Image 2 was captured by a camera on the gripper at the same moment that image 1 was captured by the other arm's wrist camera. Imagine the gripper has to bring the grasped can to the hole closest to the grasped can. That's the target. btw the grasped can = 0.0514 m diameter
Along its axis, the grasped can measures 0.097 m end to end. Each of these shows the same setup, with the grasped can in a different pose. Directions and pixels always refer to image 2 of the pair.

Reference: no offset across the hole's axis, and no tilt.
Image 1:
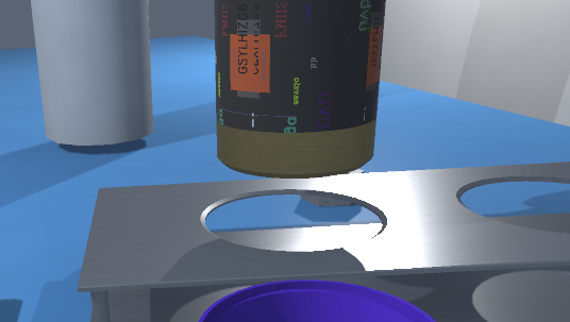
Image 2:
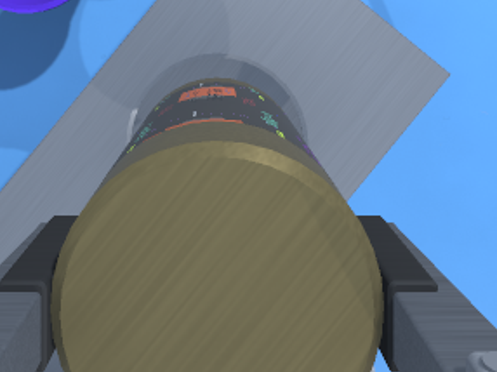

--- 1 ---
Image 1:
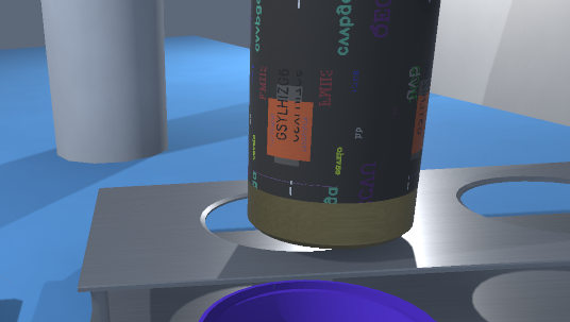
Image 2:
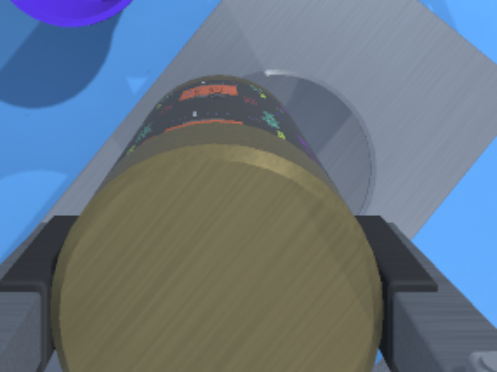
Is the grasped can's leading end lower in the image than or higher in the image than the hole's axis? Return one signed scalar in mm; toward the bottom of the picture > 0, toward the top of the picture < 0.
-5.3
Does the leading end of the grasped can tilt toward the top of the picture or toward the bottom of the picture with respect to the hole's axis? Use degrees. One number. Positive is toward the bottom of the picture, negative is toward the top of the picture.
-1
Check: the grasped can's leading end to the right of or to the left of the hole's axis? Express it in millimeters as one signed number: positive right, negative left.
-18.8

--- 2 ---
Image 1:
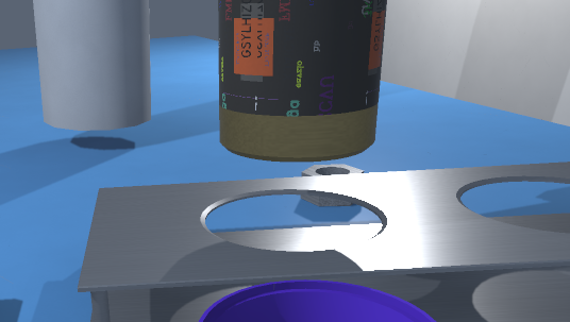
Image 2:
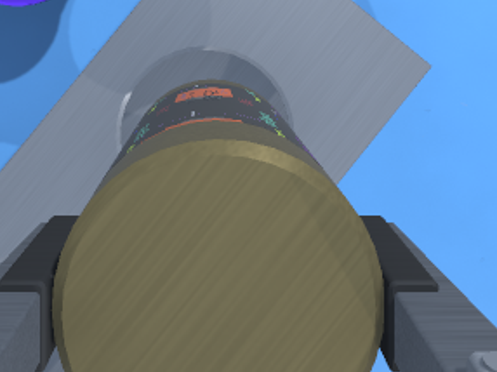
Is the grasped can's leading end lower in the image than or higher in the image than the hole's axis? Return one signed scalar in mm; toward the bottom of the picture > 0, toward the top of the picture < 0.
3.2
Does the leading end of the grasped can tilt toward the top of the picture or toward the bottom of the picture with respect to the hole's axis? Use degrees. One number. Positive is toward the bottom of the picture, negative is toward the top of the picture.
0
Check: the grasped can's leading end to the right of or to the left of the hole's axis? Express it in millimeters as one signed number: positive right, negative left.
1.9
